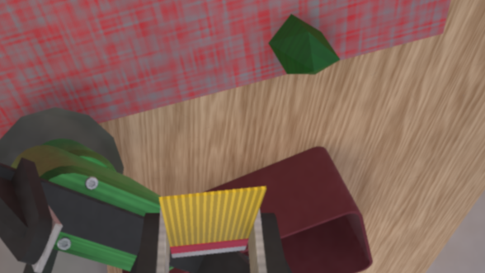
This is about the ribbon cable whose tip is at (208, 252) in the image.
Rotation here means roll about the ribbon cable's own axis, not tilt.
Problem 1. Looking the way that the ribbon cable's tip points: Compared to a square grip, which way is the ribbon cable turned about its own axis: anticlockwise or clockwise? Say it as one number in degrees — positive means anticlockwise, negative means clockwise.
6.2
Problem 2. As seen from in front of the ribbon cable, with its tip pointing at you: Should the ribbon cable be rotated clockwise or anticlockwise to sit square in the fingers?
Anticlockwise
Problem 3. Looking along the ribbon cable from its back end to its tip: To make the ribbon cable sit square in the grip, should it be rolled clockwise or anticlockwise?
Clockwise
